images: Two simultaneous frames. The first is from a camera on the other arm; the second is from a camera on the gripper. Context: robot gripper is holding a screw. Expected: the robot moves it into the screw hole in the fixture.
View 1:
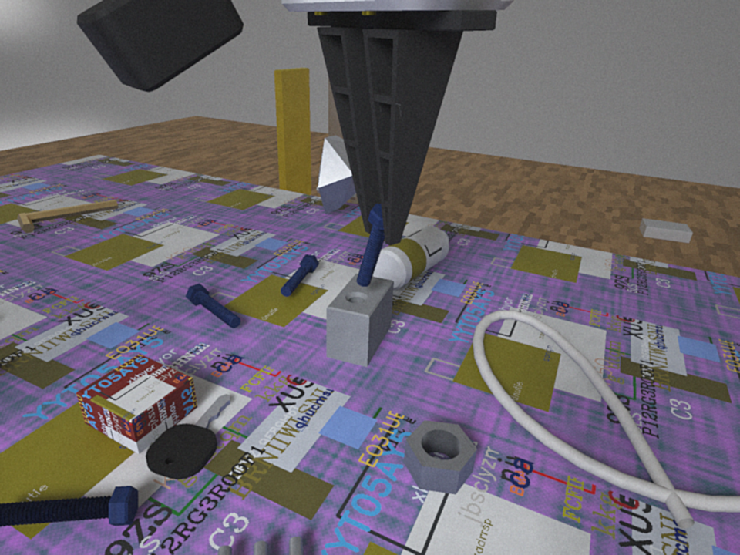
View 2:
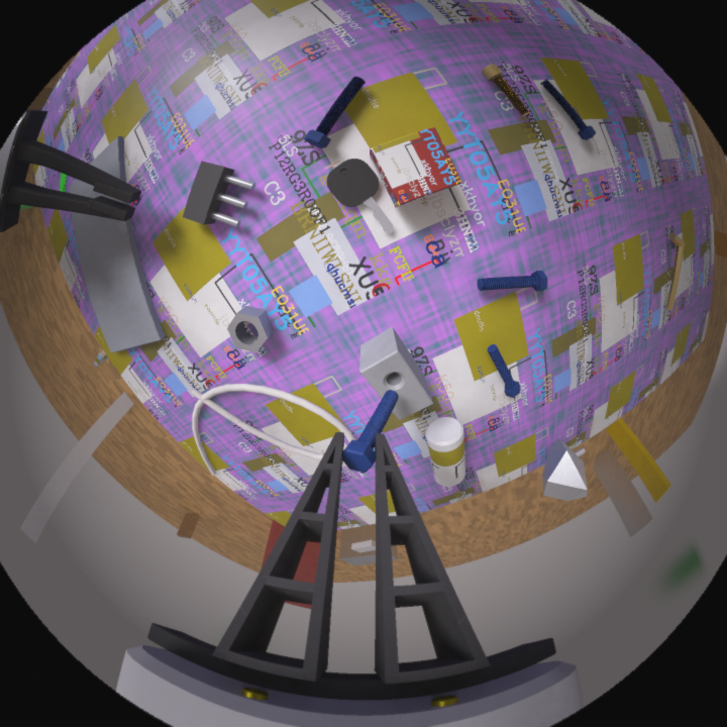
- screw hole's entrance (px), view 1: (356, 297)
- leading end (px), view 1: (363, 282)
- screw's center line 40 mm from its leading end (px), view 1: (380, 227)
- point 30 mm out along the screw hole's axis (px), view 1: (358, 248)
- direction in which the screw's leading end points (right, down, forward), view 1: [-0.21, 0.68, 0.70]
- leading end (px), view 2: (391, 395)
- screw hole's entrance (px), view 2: (394, 381)
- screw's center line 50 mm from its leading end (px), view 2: (355, 462)
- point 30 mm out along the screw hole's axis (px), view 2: (399, 416)
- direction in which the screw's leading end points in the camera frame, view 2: [0.38, -0.42, 0.83]
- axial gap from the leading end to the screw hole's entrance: 10.0 mm
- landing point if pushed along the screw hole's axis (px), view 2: (390, 384)
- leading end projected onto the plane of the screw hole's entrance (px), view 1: (362, 297)
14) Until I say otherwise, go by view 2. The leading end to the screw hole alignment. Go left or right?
right
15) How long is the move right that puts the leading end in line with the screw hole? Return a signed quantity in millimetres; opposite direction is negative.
2.4
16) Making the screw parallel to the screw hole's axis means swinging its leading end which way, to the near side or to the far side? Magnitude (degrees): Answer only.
near side, 6°
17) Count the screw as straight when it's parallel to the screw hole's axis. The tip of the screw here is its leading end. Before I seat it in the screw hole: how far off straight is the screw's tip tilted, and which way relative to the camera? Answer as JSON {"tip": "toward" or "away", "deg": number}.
{"tip": "away", "deg": 6}
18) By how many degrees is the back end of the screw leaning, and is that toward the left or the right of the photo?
20°, toward the left.
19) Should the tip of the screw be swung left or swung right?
It should be swung left.
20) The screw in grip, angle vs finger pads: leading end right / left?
right
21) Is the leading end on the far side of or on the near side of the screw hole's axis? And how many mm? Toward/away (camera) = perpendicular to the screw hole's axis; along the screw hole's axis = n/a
far side, 2.3 mm
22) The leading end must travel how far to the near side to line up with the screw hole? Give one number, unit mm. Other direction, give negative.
2.3
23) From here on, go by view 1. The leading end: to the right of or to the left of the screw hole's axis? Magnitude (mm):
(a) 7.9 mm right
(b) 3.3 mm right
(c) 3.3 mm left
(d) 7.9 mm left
b
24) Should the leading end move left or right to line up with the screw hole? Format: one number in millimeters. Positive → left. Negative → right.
3.3
